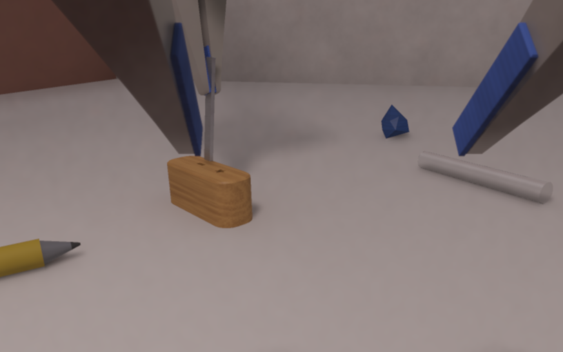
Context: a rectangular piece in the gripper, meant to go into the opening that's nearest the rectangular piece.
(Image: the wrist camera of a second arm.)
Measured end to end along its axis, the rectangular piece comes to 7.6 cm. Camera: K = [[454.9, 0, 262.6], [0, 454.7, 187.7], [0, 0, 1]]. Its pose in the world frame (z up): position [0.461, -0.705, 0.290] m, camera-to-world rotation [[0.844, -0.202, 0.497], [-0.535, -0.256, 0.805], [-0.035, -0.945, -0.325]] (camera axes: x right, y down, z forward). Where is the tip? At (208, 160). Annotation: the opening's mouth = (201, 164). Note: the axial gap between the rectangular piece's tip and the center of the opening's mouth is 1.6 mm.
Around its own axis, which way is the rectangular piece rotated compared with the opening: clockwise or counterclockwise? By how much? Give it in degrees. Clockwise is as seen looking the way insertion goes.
Can't tell exactly from this view: probably between 21.0° clockwise and 24.0° counterclockwise. A closer look or another angle would help.
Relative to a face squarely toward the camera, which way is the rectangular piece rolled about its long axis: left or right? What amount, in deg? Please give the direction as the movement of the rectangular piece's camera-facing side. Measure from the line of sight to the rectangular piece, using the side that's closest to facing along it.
Can't tell exactly from this view: probably between 4.0° right and 48.0° right. A closer look or another angle would help.
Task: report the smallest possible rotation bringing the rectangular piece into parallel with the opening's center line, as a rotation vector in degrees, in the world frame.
[2, -7, 0]
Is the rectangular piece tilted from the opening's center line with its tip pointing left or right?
left
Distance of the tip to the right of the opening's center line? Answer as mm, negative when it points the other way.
5.9
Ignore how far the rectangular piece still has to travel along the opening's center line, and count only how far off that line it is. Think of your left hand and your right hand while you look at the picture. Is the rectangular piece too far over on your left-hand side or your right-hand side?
It's too far over on the right-hand side.
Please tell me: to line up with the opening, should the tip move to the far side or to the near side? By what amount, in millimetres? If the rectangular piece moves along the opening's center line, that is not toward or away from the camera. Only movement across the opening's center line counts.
Hard to tell from this view: probably between 6.0 mm to the near side and 6.0 mm to the far side. A closer look or another angle would help.
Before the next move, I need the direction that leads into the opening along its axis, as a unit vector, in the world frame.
[0.00, 0.00, -1.00]
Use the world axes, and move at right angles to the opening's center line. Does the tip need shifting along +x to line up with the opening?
no
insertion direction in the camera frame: [0.04, 0.95, 0.32]
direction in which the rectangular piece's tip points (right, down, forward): [-0.05, 0.97, 0.24]
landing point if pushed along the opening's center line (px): (208, 162)
